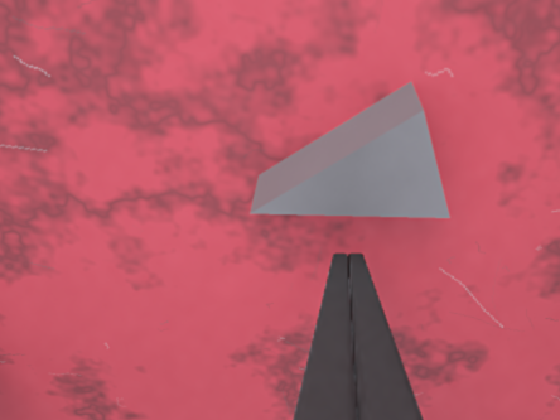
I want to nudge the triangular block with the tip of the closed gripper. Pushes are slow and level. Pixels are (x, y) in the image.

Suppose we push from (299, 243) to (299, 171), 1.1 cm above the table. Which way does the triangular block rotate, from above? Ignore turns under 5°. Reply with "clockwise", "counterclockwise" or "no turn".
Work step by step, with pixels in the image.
In the image, it goes mostly up.
The center of mass is at (369, 164).
The push's line passes left of the center of mass.
Pushing up, left of the center of mass, turns it clockwise.
Answer: clockwise
